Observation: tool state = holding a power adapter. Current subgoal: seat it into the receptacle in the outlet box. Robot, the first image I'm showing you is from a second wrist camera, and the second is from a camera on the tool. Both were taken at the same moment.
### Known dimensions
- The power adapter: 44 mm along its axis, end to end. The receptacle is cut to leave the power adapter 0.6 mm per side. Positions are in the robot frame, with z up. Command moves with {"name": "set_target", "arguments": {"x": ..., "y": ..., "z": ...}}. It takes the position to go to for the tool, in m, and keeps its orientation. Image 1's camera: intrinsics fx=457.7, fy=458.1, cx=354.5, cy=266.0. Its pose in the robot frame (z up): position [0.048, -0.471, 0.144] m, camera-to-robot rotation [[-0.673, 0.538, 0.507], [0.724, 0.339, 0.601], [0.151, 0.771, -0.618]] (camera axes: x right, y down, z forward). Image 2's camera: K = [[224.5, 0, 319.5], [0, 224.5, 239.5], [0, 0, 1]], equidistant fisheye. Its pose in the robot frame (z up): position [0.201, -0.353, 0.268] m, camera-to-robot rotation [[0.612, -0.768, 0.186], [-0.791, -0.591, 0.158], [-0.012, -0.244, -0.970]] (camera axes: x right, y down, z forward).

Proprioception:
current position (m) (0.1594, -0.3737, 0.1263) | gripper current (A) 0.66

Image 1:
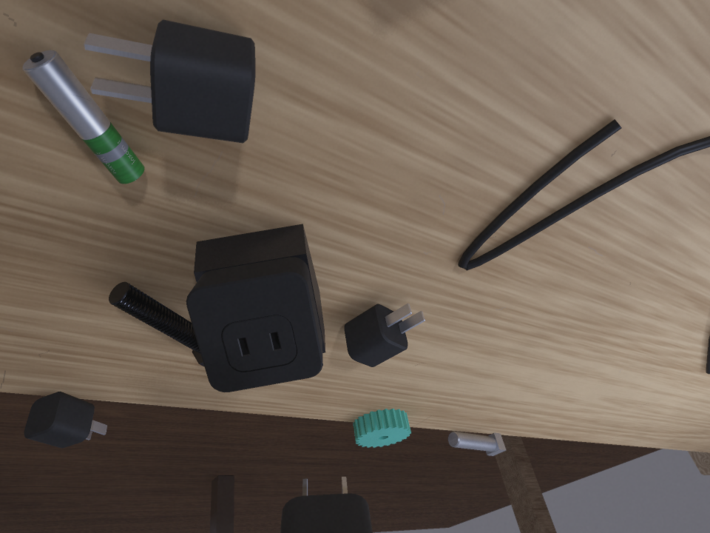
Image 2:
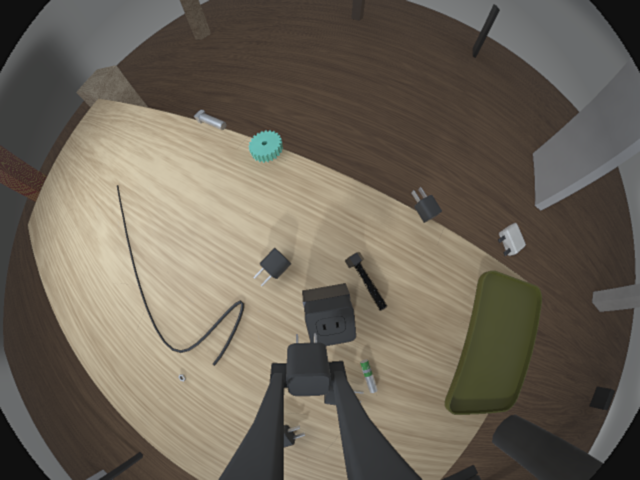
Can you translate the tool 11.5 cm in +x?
{"name": "set_target", "arguments": {"x": 0.2744, "y": -0.3737, "z": 0.1263}}
